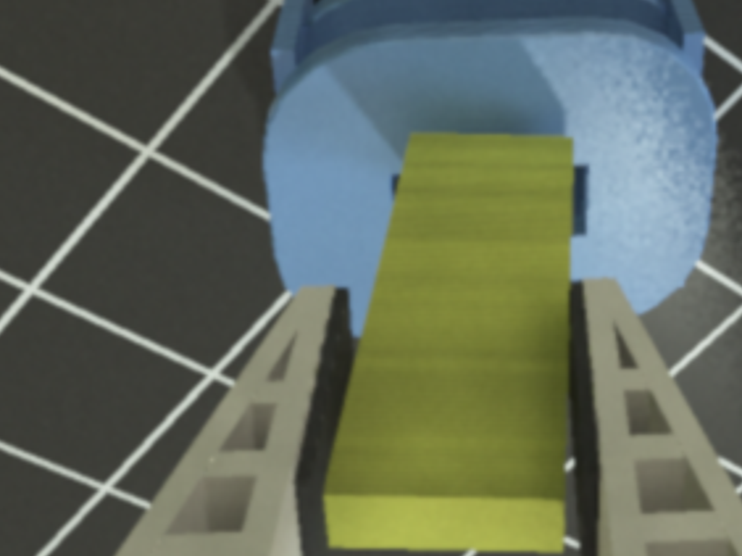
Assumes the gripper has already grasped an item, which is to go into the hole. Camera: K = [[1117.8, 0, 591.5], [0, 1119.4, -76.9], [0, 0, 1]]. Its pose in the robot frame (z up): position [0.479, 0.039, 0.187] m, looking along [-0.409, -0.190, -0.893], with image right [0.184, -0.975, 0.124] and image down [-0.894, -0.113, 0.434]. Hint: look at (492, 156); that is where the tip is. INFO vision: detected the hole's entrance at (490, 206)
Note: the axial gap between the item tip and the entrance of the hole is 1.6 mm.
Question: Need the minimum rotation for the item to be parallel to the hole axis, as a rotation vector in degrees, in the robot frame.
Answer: [7, 1, 0]
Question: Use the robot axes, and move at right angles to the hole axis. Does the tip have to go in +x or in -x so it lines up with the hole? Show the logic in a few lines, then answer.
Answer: Move right ≈ -0.8 mm, along [0.20, -0.98, 0.00]
Move away from the camera ≈ 10.1 mm, along [-0.98, -0.20, 0.00]
x: -0.8 × 0.2 + 10.1 × -0.98 = -10.1 mm
Answer: -x
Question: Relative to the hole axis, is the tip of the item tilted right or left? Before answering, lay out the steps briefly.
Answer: Tip at (492, 156)
50 mm back along its center line: (452, 466)
If it were straight, that would be at (514, 464)
The difference has a component of 62.6 px left
At about 10.06 px/mm, that's 62.6 / 10.06 = 6.2 mm
Its rear end leans asin(6.2 / 50) = 7° that way, so its tip points right
Answer: right
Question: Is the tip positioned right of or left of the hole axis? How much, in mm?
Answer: right, 0.8 mm
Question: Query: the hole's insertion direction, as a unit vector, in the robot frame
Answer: [0.00, 0.00, -1.00]
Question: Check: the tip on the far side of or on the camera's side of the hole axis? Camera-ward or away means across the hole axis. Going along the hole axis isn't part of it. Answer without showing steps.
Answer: camera's side
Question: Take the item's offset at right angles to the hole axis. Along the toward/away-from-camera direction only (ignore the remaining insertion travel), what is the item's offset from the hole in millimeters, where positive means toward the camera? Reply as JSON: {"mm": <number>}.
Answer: {"mm": 10.1}
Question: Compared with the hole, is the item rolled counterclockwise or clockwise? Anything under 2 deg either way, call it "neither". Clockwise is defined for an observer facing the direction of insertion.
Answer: neither
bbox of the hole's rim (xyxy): [389, 163, 589, 247]
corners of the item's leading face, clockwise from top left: (410, 132), (574, 136), (572, 179), (412, 175)
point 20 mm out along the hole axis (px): (497, 307)
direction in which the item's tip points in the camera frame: [0.00, -0.43, 0.90]
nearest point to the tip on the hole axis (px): (491, 213)
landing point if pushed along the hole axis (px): (492, 149)
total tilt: 7 deg
